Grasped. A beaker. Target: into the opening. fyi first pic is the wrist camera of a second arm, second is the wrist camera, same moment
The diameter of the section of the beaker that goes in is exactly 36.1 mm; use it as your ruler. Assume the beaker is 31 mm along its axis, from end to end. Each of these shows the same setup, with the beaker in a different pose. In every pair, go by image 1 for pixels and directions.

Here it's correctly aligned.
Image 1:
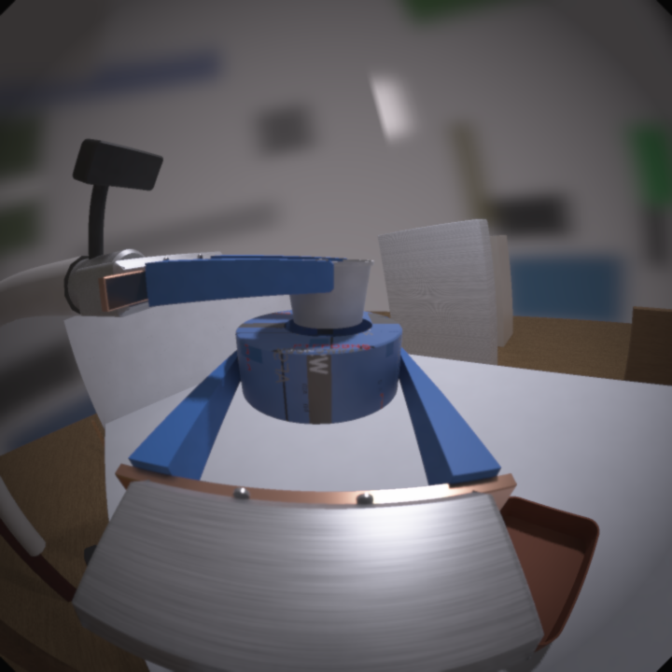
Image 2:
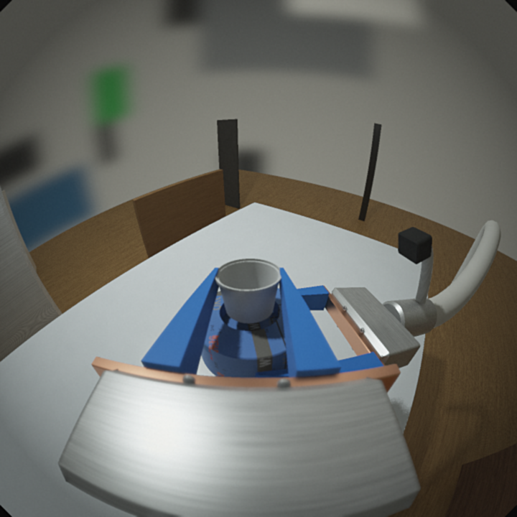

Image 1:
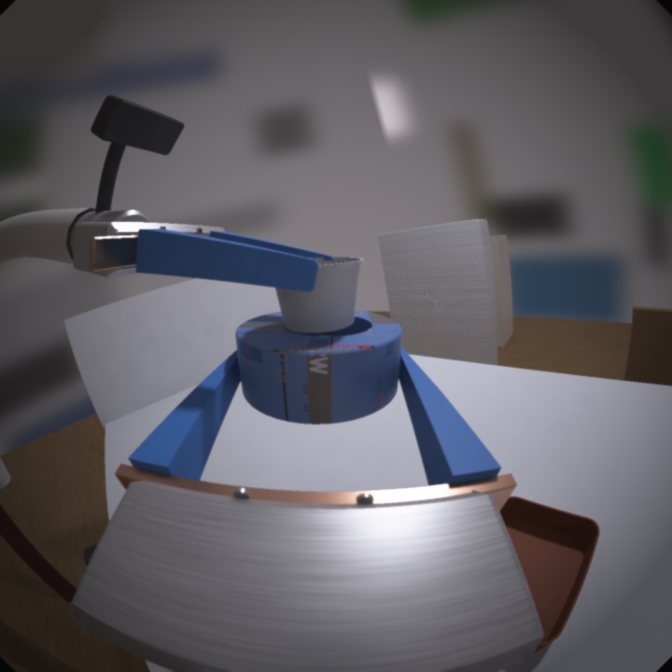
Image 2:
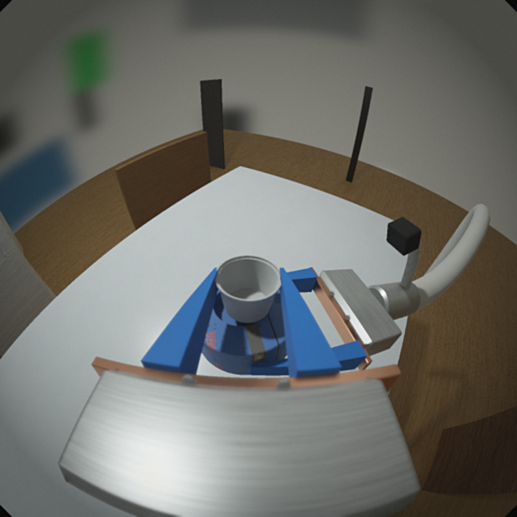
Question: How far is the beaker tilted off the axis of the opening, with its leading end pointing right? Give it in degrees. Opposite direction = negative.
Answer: 3
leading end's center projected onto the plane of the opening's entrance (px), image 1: [319, 325]

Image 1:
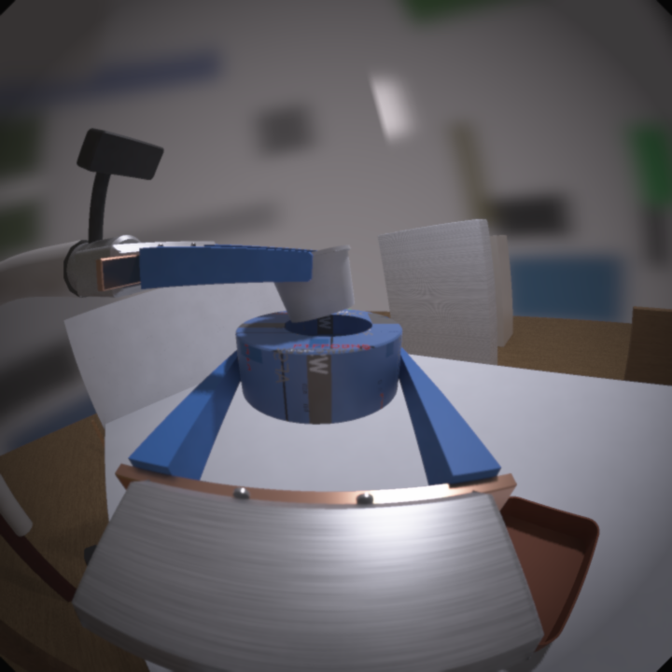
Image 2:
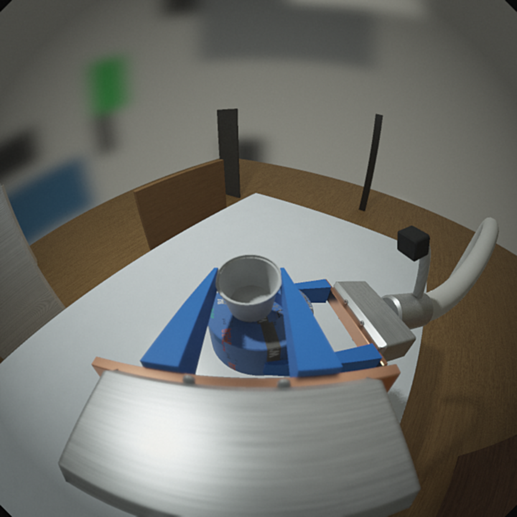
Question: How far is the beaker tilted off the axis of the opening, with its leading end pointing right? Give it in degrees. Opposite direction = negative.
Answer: 15
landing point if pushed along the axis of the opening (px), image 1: [322, 321]

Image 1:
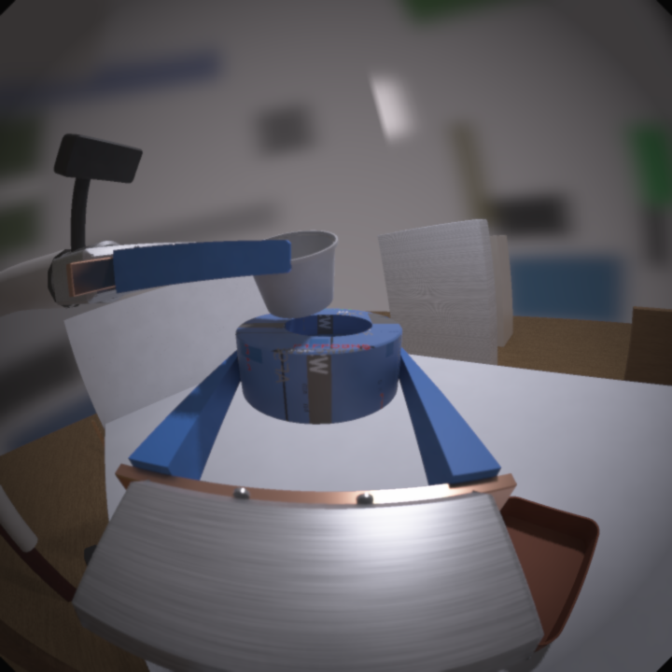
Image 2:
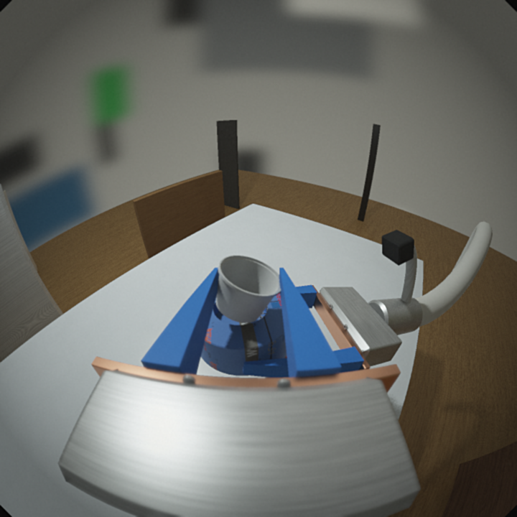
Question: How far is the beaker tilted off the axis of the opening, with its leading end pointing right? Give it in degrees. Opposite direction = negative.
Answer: 8
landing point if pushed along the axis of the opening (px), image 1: [300, 322]

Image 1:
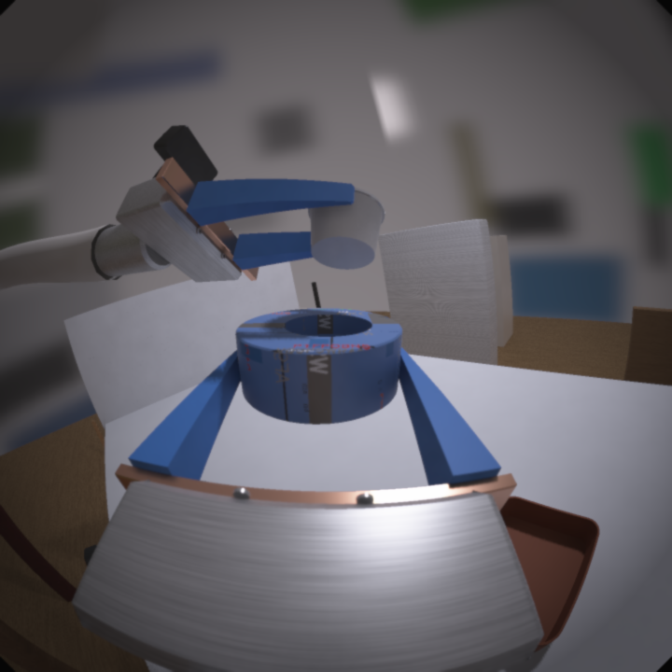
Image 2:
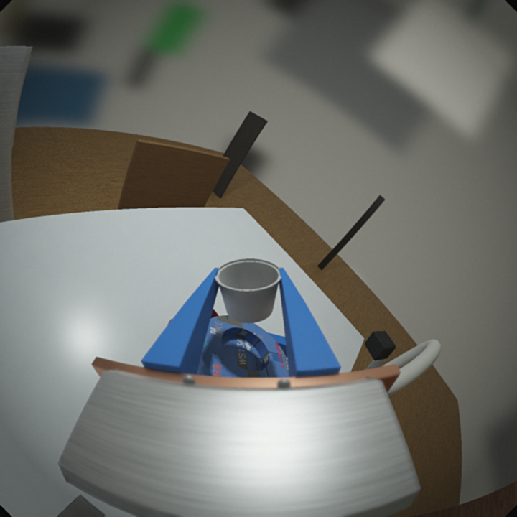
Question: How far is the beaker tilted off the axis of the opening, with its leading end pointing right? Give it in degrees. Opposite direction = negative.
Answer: -5
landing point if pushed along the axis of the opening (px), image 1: [342, 316]
